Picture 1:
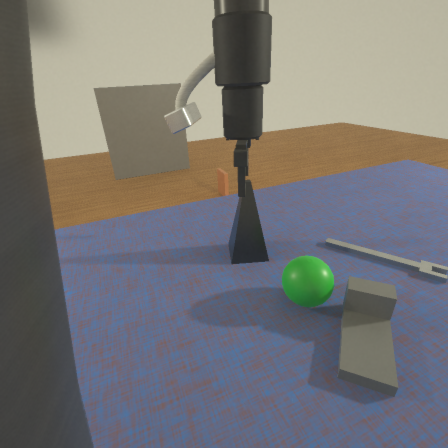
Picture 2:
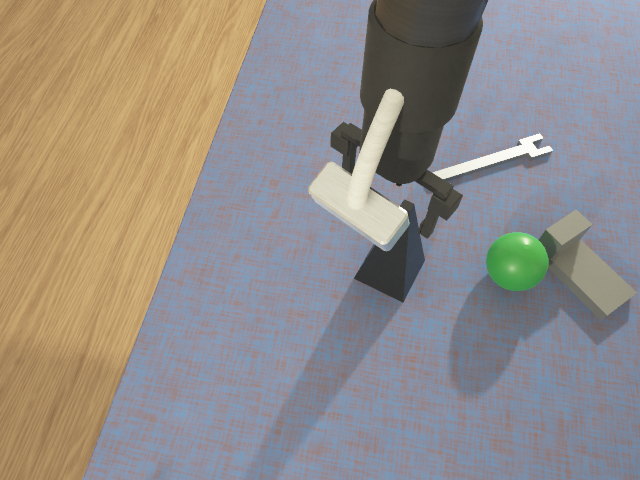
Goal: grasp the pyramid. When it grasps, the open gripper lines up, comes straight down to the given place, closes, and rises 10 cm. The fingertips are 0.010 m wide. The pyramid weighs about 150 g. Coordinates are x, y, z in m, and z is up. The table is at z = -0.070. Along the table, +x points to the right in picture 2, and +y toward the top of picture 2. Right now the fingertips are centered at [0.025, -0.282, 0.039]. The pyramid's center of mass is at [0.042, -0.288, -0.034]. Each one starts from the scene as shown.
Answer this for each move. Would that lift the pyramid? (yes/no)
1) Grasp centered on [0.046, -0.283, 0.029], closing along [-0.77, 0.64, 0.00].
yes
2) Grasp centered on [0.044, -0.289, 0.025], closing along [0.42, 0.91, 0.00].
yes
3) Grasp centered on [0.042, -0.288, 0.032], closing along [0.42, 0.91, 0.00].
yes
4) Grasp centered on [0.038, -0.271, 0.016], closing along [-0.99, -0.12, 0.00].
no
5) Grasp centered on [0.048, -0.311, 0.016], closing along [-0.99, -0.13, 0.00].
no
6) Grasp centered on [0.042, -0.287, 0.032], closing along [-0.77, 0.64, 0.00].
yes
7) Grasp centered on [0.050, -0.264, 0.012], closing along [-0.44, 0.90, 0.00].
no
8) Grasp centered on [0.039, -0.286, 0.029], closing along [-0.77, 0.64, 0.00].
yes
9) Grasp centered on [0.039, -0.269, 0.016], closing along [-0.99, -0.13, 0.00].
no
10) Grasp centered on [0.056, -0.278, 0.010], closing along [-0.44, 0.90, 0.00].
no
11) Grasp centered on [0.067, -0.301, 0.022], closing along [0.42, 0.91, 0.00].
no
